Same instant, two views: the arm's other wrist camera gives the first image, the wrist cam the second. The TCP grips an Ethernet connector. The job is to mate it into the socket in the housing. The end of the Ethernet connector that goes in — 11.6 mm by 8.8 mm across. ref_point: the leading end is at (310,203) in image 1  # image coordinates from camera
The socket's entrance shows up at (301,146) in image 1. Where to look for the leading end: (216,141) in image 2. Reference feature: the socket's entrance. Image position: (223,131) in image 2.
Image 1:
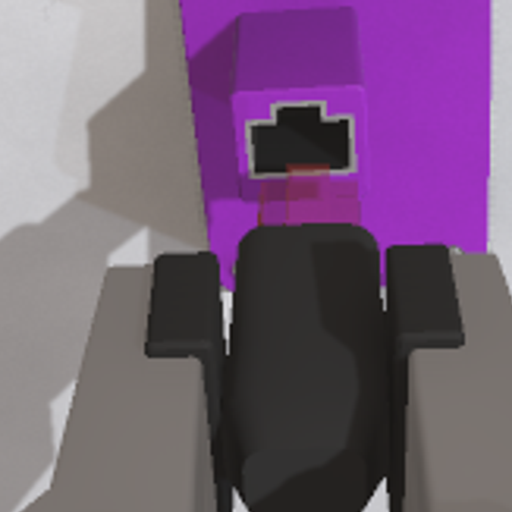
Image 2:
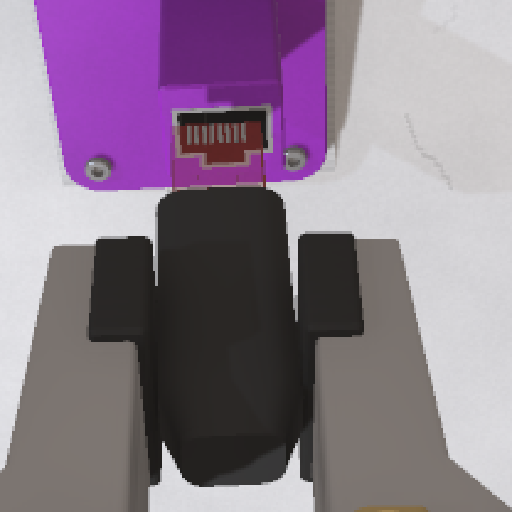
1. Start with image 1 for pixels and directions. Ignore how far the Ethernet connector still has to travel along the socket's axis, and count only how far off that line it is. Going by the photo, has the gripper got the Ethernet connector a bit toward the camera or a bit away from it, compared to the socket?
A bit away from the camera, 4 mm.
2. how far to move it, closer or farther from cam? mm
closer, 4 mm
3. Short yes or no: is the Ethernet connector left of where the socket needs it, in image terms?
No
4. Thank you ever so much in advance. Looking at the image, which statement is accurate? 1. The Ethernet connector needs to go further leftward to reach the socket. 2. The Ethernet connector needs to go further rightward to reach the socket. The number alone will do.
1
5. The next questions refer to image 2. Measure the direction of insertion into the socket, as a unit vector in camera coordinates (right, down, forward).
[-0.03, -0.71, 0.70]
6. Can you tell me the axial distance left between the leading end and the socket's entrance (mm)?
7 mm
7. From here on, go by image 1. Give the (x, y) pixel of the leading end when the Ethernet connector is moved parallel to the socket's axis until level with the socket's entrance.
(309,174)
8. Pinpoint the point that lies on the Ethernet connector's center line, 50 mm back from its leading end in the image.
(305,481)
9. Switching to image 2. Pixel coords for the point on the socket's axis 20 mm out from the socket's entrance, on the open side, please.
(225,233)
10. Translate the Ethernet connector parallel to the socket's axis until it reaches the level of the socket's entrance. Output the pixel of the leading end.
(215,108)
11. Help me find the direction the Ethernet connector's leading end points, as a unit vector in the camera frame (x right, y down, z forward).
[-0.05, -0.73, 0.68]
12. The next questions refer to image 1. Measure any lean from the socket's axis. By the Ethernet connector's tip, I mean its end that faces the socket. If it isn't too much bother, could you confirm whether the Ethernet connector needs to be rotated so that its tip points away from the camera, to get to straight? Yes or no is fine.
No
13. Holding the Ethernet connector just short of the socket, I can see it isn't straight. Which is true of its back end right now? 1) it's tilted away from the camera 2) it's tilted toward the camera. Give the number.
2
